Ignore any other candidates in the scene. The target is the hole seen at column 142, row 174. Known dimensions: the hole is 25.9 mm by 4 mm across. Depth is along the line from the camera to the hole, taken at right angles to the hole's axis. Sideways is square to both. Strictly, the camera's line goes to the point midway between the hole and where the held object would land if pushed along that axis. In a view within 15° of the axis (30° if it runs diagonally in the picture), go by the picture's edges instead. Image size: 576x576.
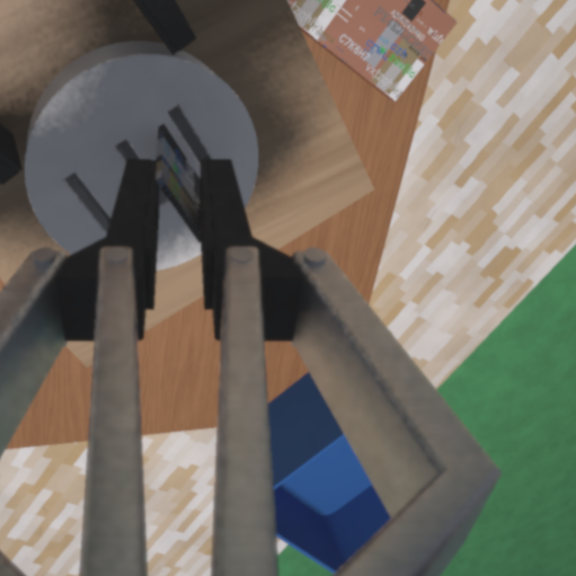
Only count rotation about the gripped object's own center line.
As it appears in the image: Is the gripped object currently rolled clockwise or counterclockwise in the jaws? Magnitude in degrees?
30° counterclockwise
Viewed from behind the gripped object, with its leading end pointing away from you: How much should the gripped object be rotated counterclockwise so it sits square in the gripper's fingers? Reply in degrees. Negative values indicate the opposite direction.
-30
